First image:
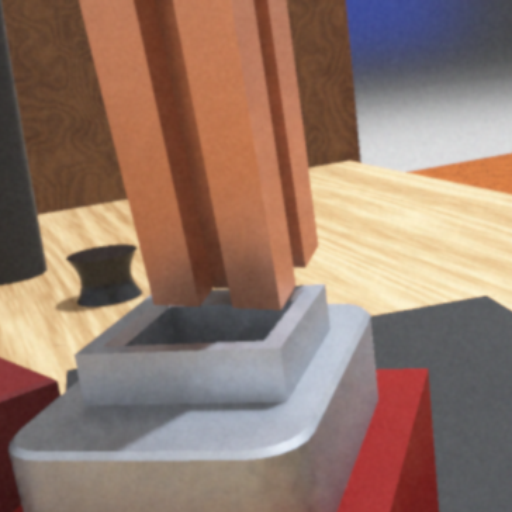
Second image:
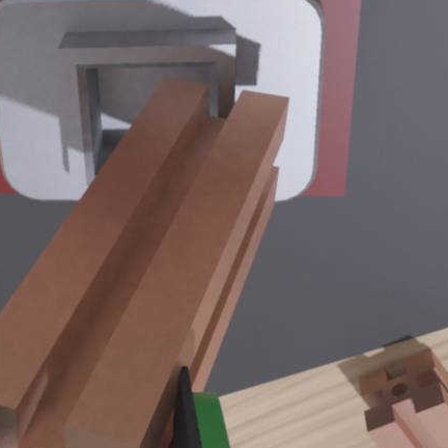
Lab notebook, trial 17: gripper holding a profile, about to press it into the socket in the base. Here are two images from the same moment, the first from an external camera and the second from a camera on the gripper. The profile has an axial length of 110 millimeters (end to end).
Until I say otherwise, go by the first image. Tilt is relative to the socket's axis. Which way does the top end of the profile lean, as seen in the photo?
Left
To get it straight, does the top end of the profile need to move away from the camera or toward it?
Away
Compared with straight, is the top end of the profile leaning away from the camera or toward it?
Toward
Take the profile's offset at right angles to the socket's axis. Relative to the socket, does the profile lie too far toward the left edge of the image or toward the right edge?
It lies too far toward the right edge.
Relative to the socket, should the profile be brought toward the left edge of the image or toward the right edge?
It should be brought toward the left edge.
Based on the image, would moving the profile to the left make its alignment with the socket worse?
No
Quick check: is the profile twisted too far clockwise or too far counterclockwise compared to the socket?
clockwise
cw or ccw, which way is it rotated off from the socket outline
cw
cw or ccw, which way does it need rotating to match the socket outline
ccw
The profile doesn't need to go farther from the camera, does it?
No, it doesn't.
